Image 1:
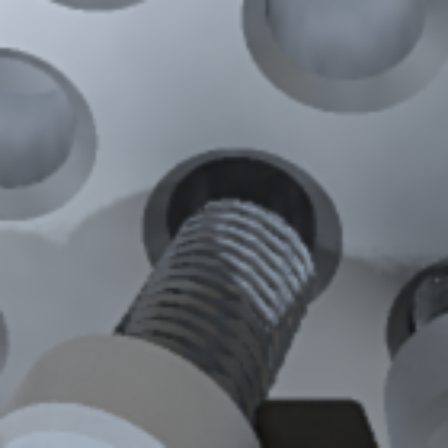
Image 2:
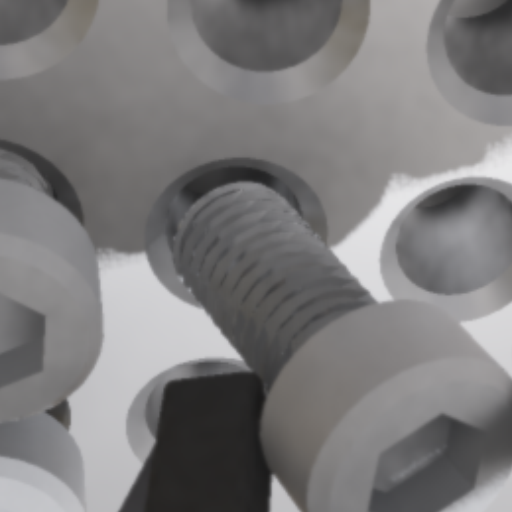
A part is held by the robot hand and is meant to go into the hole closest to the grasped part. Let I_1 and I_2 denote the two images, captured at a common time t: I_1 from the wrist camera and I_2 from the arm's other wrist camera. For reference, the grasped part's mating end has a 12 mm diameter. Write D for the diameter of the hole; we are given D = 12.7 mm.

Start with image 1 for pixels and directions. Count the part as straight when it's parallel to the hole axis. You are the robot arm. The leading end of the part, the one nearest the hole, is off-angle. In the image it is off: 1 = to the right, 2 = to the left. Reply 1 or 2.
1
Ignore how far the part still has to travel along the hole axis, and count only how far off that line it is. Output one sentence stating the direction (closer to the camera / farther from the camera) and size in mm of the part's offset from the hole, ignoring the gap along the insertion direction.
The part is 1.3 mm farther from the camera.
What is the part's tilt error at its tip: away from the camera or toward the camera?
The tip is off by 3° away from the camera.
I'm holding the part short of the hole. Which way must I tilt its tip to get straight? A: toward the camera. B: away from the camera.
A
